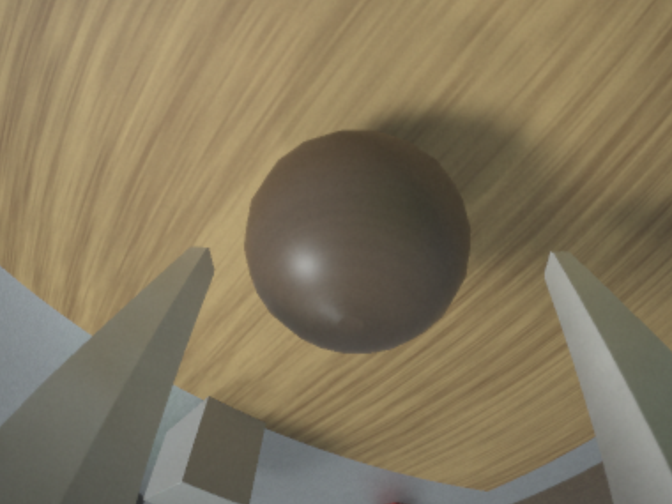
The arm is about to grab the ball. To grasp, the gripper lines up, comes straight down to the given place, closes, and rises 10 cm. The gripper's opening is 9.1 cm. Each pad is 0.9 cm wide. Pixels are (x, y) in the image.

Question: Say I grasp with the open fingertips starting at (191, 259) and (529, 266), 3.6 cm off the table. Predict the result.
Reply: It's held firmly, and lifts cleanly.
